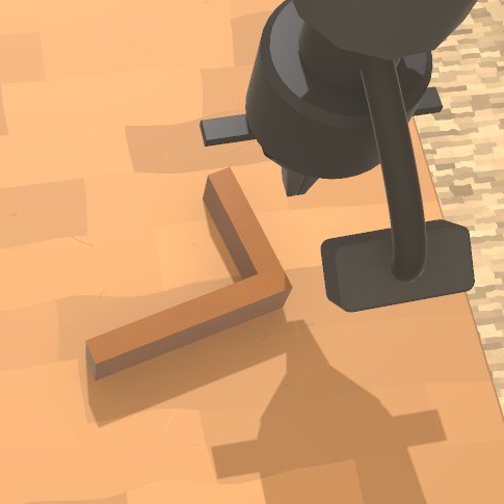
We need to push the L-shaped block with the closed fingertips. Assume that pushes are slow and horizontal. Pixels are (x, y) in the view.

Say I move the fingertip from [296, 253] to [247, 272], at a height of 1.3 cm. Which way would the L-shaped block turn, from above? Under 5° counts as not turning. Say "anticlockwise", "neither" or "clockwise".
neither

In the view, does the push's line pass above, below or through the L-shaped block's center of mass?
Through it

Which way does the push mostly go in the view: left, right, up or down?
left
